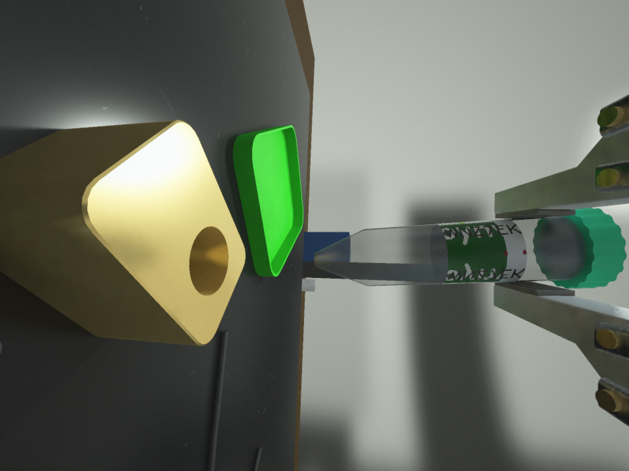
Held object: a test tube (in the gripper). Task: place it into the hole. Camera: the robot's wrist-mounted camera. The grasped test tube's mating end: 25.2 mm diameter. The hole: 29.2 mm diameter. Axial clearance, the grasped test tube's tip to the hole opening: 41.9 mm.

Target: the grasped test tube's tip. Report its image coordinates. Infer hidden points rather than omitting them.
[315, 259]
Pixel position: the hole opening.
[211, 260]
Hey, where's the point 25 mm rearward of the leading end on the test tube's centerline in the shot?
[371, 257]
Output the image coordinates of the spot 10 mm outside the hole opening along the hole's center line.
[233, 261]
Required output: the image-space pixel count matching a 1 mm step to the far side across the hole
1.3
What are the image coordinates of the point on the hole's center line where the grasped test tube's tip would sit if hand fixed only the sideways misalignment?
[308, 263]
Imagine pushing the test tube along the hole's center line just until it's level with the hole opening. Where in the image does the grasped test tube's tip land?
[230, 257]
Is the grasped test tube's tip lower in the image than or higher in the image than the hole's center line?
higher
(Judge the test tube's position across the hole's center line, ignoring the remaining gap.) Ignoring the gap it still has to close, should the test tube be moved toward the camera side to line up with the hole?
Yes
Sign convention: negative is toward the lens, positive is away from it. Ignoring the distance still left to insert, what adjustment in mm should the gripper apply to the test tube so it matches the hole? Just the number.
-16.1
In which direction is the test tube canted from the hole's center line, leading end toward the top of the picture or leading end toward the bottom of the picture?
down
